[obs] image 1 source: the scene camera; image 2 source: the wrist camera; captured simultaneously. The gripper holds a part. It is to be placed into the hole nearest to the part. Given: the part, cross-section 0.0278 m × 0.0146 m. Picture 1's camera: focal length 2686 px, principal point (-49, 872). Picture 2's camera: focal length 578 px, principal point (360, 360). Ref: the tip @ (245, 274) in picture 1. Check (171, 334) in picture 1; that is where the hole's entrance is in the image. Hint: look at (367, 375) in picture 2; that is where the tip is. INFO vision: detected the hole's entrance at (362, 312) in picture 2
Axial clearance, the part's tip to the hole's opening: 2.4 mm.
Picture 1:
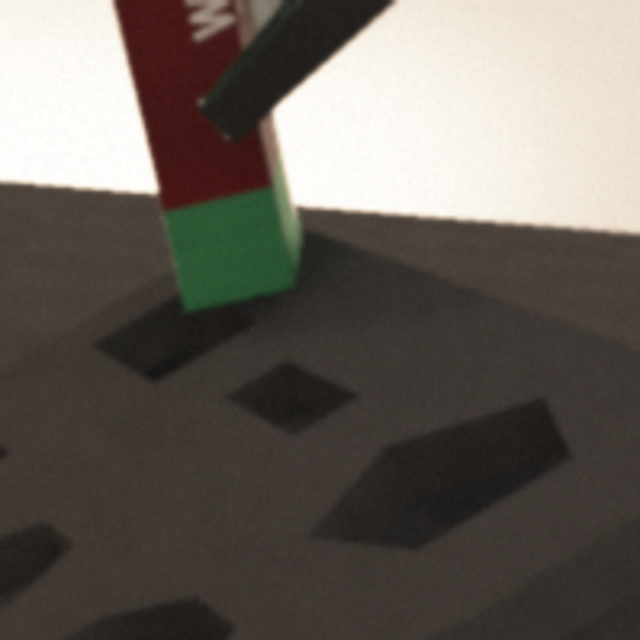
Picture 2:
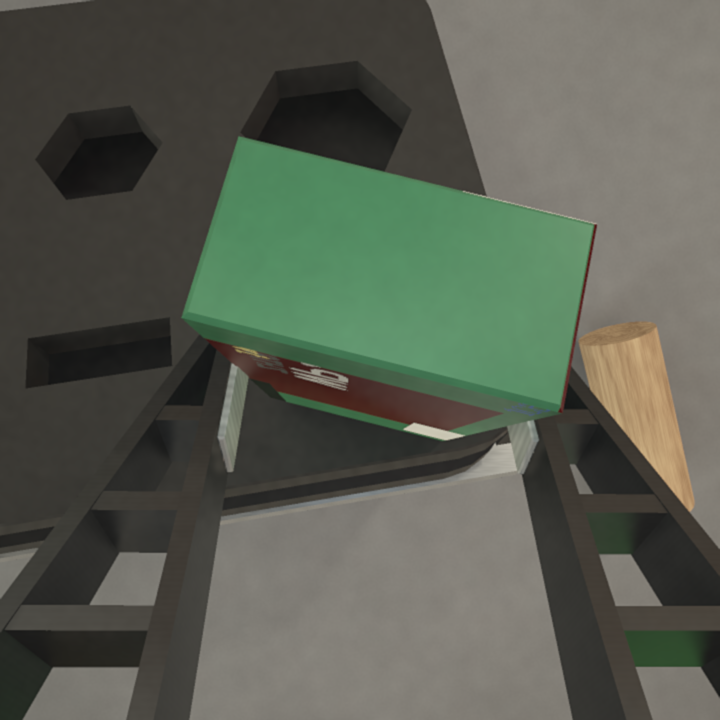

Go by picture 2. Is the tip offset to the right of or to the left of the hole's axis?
Right
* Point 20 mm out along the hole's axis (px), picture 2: (362, 248)
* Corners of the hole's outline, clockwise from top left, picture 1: (90, 345), (186, 289), (258, 323), (155, 383)
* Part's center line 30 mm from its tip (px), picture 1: (195, 51)
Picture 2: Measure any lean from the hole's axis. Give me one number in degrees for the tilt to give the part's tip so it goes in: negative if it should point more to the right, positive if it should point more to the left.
-2°
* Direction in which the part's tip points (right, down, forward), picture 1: [0.26, 0.87, 0.41]
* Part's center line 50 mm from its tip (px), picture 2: (393, 275)
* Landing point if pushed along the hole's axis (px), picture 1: (252, 290)
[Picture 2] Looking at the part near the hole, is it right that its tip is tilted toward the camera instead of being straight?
No
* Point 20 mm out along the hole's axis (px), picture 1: (108, 202)
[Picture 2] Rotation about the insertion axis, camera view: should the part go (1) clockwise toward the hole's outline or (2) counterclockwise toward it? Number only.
2
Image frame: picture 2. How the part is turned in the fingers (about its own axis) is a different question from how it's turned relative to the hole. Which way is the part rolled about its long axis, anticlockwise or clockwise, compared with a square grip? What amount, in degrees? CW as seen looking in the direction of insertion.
Clockwise, 14°
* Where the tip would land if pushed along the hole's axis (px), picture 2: (367, 380)
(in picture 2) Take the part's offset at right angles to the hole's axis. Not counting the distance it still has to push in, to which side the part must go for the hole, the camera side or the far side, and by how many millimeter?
To the far side, 12.4 mm.
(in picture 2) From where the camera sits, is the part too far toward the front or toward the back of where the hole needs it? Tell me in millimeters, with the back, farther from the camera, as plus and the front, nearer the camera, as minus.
-12.4 mm
